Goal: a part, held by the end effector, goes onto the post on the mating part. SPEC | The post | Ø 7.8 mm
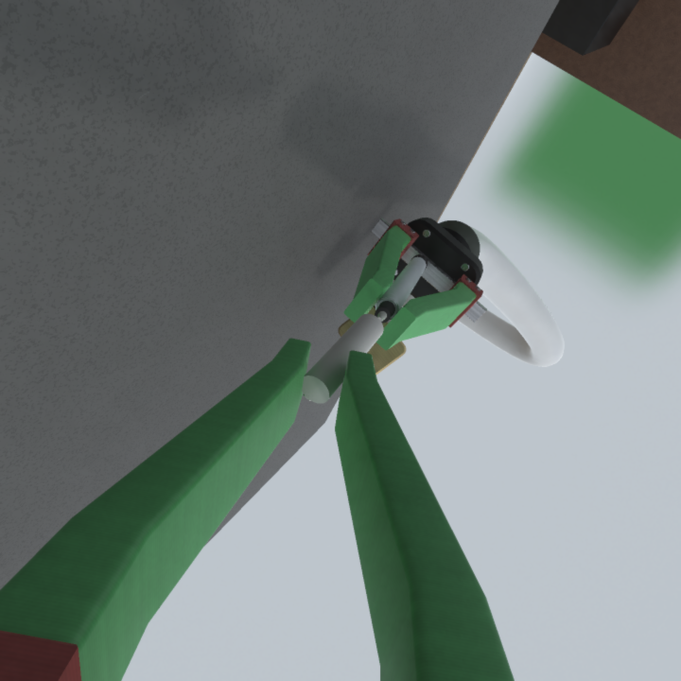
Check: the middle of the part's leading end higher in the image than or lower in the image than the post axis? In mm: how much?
3 mm higher
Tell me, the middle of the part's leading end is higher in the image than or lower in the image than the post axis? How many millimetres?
3 mm higher
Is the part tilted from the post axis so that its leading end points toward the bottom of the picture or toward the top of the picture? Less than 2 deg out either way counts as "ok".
Up
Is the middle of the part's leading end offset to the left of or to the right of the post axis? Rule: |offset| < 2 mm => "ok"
ok
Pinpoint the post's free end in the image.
(379, 319)
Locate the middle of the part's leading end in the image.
(370, 325)
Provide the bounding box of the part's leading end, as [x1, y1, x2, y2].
[358, 313, 383, 338]
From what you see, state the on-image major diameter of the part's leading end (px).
28
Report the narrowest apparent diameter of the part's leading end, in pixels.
22
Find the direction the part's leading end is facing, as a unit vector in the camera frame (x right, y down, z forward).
[0.46, -0.51, 0.73]
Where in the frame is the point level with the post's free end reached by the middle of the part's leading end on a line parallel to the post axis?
(380, 312)
